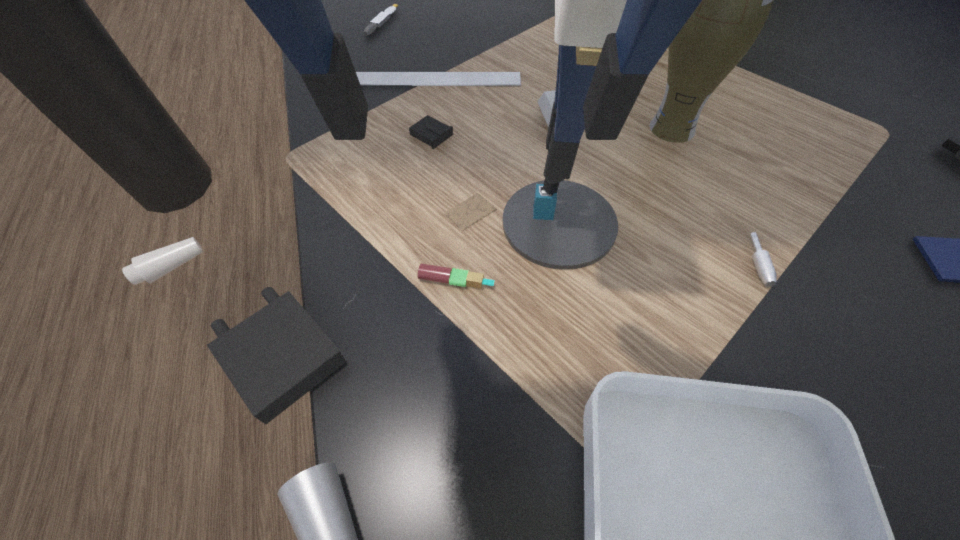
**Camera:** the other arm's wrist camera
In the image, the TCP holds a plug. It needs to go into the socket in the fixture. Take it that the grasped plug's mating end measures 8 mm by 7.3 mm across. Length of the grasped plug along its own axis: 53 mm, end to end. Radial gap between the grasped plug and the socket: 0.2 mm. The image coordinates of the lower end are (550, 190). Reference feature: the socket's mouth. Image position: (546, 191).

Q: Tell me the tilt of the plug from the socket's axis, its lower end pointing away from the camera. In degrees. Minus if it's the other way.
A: 4
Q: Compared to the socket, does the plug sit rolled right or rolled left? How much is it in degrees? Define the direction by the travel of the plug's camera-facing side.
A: Can't tell exactly from this view: probably between 17° right and 45° right. I'd look again from closer, or from another side.
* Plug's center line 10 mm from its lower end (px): (553, 179)
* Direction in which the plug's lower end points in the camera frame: [-0.02, 0.52, 0.85]
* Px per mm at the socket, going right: 1.5
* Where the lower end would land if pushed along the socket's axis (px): (550, 191)
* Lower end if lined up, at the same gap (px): (546, 189)
